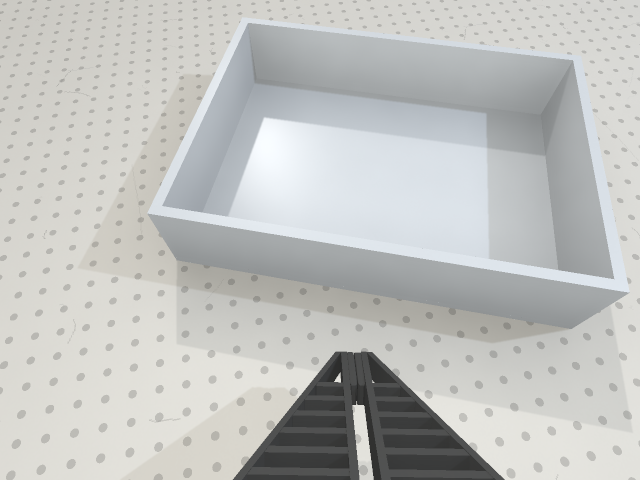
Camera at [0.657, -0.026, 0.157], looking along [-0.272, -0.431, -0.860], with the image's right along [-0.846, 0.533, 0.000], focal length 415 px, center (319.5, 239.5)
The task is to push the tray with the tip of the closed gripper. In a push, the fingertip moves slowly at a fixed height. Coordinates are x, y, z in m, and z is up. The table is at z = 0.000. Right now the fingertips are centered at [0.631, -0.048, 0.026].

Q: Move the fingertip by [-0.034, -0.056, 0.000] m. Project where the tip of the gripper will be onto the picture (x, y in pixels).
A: [344, 193]

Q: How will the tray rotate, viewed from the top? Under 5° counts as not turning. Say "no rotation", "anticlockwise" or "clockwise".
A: clockwise

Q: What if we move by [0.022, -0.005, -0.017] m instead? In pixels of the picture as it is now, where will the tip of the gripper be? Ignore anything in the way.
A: [289, 397]
